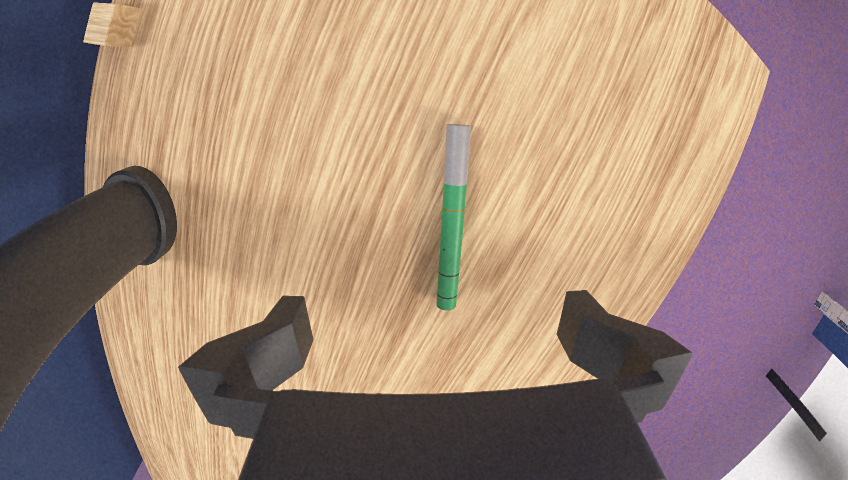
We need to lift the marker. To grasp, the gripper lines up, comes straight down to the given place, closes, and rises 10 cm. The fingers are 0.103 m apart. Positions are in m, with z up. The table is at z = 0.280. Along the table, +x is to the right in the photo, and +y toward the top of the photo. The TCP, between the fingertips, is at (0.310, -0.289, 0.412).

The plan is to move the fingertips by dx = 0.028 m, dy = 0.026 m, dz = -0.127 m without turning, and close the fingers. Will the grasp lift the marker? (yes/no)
yes

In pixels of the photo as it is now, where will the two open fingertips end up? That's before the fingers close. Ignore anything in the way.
(393, 179) and (537, 179)

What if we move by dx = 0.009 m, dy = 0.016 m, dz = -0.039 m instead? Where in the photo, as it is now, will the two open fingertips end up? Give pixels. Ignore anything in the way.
(344, 244) and (556, 241)

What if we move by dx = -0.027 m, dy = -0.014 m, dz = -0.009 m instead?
(264, 329) and (490, 331)
